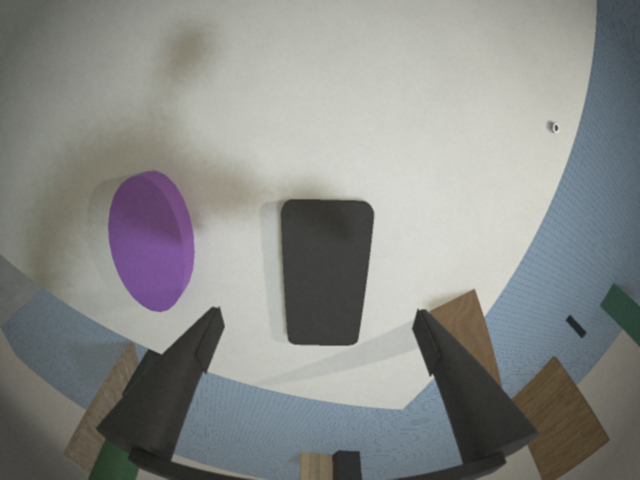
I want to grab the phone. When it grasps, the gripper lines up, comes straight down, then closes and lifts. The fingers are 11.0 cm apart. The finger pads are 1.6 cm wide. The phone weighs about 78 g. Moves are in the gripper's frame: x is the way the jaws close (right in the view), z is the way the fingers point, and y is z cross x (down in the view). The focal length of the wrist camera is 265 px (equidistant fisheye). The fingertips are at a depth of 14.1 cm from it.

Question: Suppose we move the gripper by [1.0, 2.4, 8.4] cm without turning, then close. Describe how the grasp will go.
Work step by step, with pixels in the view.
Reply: Open fingertips: [267, 275] and [391, 276]
Their height above the table: 0.5 cm
Way in: clear.
The fingers overlap it by 0.4 cm from their tips.
Width at the pads: 7.2 cm
Once gripped, the pads press on it head-on.
Weight: about 78 g
Center of mass: [325, 283], 0.8 cm horizontally from the middle of where it's gripped
The pads can hold that.
Answer: It's held firmly, and lifts cleanly.
